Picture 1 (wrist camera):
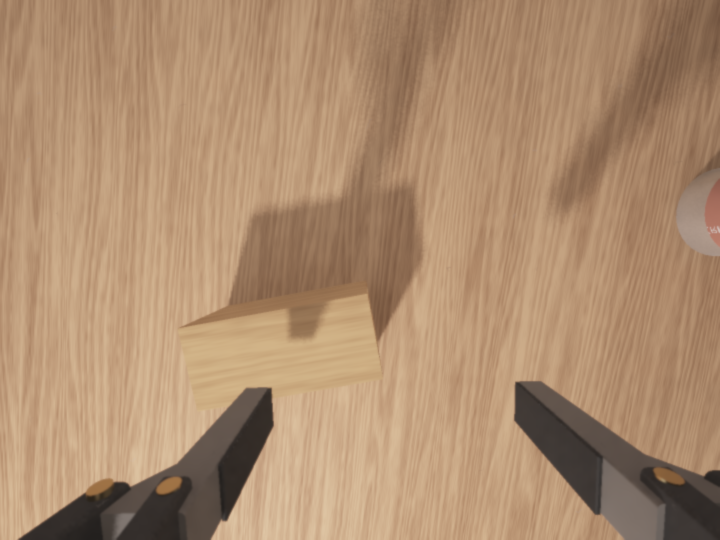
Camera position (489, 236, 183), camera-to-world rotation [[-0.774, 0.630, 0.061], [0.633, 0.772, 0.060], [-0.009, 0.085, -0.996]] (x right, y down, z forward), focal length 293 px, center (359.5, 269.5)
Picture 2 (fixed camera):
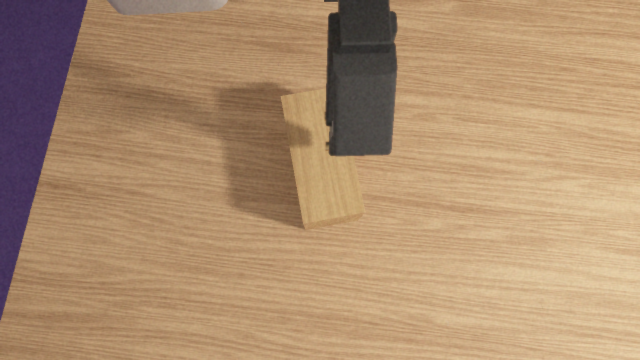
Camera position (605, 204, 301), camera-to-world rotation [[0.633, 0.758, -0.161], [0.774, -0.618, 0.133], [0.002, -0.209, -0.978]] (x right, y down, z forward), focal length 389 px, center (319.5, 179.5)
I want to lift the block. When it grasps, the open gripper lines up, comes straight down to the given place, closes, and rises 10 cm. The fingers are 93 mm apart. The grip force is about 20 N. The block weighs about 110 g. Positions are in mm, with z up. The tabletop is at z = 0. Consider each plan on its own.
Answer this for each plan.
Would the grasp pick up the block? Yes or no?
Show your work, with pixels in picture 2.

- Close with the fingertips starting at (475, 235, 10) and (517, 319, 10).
Open fingertips: (246, 107) and (360, 83)
Their height above the table: 10 mm
Way in: clear.
Between the pads: nothing. They close 7 mm to the side of it.
Answer: No

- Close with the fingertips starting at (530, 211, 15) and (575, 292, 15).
Open fingertips: (263, 177) and (384, 156)
Their height above the table: 15 mm
Way in: clear.
The fingers overlap it by 35 mm from their tips.
Width at the pads: 40 mm
Once gripped, the pads press on it head-on.
Weight: about 110 g
Center of mass: (321, 161), 2 mm horizontally from the middle of where it's gripped
The pads can hold that.
Answer: Yes

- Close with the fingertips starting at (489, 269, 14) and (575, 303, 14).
Open fingertips: (289, 93) and (394, 148)
Their height above the table: 14 mm
Way in: clear.
The fingers overlap it by 37 mm from their tips.
They meet a corner or a slope.
That's too steep for friction to hold.
Answer: No

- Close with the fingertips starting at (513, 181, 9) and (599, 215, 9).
Open fingertips: (219, 186) and (325, 246)
Their height above the table: 9 mm
Way in: clear.
The fingers overlap it by 41 mm from their tips.
They only catch its edge, so the first finger pushes it aside.
Answer: No

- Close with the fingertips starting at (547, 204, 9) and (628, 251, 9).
Open fingertips: (271, 202) and (387, 245)
Their height above the table: 9 mm
Way in: clear.
The fingers overlap it by 42 mm from their tips.
They meet a corner or a slope.
That's too steep for friction to hold.
Answer: No

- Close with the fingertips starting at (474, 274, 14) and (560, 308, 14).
Open fingertips: (283, 75) and (386, 129)
Their height above the table: 14 mm
Way in: clear.
The fingers overlap it by 37 mm from their tips.
They meet a corner or a slope.
That's too steep for friction to hold.
Answer: No

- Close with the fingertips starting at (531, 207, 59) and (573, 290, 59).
Open fingertips: (249, 167) and (390, 138)
Their height above the table: 59 mm
Way in: clear.
Between the pads: nothing. They close 8 mm short of it.
Answer: No

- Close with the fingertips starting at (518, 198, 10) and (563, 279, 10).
Open fingertips: (240, 177) and (360, 156)
Their height above the table: 10 mm
Way in: clear.
The fingers overlap it by 40 mm from their tips.
Width at the pads: 40 mm
Once gripped, the pads press on it head-on.
Weight: about 110 g
Center of mass: (321, 161), 3 mm horizontally from the middle of where it's gripped
The pads can hold that.
Answer: Yes
